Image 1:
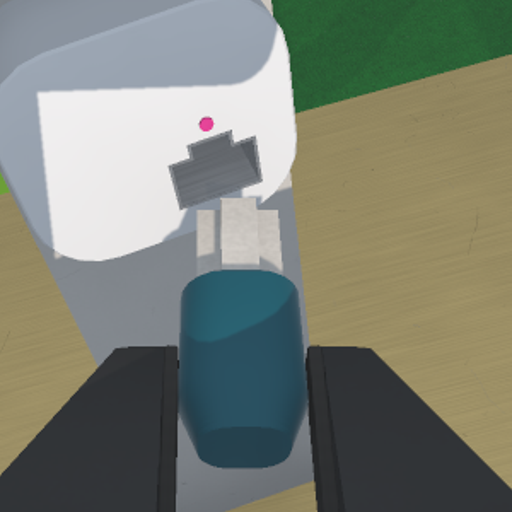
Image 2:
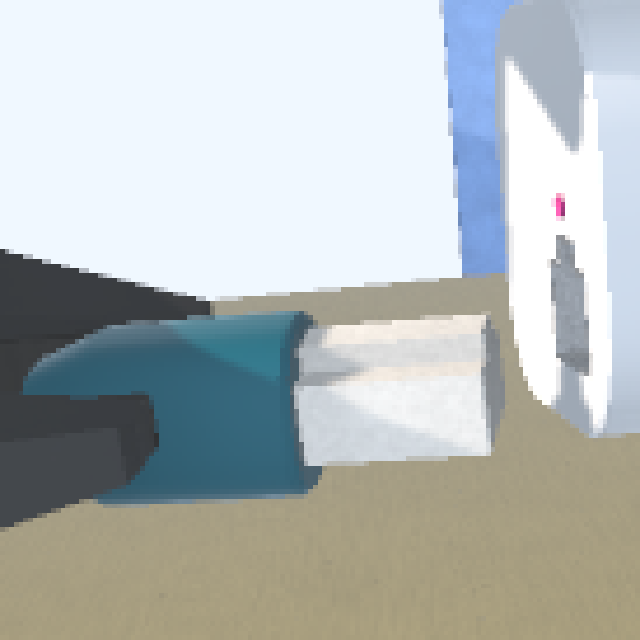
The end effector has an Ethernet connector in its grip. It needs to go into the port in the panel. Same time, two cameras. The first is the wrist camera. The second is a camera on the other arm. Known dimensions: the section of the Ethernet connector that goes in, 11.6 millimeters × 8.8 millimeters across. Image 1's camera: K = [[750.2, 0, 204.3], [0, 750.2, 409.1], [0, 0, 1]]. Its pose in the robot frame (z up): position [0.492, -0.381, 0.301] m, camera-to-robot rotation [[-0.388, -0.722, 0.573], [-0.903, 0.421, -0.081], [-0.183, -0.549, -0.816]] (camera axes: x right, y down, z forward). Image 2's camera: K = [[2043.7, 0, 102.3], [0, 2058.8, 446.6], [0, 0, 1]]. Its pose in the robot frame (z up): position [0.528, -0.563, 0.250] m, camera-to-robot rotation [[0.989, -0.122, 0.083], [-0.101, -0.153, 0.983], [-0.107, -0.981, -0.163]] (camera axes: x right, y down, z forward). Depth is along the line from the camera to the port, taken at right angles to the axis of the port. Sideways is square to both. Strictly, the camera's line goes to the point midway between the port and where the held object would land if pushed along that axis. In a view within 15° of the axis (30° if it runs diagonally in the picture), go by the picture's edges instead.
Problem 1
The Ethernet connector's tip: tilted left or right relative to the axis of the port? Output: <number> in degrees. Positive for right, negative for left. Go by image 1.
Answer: 16

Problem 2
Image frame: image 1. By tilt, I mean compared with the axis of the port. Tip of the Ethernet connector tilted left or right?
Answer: Right

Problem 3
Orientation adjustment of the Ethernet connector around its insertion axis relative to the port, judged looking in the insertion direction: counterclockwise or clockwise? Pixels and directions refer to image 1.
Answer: counterclockwise

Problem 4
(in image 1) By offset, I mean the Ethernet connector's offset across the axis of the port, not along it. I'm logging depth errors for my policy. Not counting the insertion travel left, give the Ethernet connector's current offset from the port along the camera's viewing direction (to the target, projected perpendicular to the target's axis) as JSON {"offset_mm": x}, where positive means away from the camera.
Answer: {"offset_mm": 5.1}

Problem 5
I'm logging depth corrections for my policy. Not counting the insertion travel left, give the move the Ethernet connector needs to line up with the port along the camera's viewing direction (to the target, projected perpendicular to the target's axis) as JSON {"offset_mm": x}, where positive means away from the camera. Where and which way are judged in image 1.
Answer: {"offset_mm": -5.1}
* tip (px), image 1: (236, 226)
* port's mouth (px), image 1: (216, 173)
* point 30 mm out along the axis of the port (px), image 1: (285, 315)
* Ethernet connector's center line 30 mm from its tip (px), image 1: (242, 392)
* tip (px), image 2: (495, 389)
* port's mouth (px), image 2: (569, 316)
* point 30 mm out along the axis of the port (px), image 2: (192, 356)
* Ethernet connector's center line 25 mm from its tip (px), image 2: (193, 409)
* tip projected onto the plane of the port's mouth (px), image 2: (575, 381)
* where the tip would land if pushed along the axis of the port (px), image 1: (224, 200)
